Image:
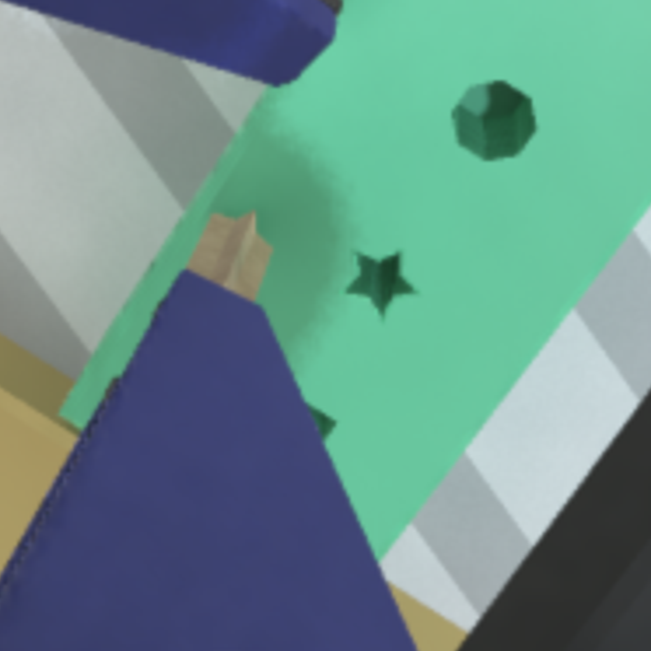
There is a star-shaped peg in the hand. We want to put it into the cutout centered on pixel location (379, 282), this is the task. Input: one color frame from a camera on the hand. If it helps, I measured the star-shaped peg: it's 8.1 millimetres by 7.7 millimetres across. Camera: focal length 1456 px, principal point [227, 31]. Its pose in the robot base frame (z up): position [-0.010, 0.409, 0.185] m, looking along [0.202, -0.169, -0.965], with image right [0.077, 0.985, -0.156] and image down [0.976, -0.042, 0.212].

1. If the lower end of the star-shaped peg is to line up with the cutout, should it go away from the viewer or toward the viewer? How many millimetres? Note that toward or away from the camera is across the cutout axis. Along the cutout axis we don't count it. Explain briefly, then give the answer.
Leading end at [237, 238], cutout at [379, 282]
Gap along the axis ≈ 2.4 mm
Pushed straight in, it lands at [240, 231]
Its miss has a component of 9.1 px toward the viewer
Scale that way ≈ 8.02 px/mm
Offset = 9.1 / 8.02 = 1.1 mm
=> 1.1 mm away
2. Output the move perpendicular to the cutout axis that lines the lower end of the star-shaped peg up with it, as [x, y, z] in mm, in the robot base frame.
[6.5, 15.9, 0.0]
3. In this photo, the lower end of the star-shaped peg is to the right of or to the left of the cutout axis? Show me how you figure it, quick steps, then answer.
Leading end at [237, 238], cutout at [379, 282]
Gap along the axis ≈ 2.4 mm
Pushed straight in, it lands at [240, 231]
Its miss has a component of 147.5 px to the left
Scale that way ≈ 8.61 px/mm
Offset = 147.5 / 8.61 = 17.1 mm
=> Left
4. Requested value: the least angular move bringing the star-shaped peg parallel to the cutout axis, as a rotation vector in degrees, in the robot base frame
[0, 0, 0]
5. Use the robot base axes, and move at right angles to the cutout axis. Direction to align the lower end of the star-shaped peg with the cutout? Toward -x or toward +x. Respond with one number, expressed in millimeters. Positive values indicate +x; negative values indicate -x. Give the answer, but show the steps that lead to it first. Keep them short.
Move to the right ≈ 17.1 mm, along [0.32, 0.95, 0.00]
Move away from the viewer ≈ 1.1 mm, along [0.95, -0.32, 0.00]
x: 17.1 × 0.32 + 1.1 × 0.95 = 6.5 mm
=> +6.5
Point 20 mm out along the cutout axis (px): [368, 355]
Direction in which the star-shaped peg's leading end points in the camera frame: [0.16, -0.22, 0.96]
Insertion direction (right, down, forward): [0.16, -0.21, 0.96]
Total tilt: 0°
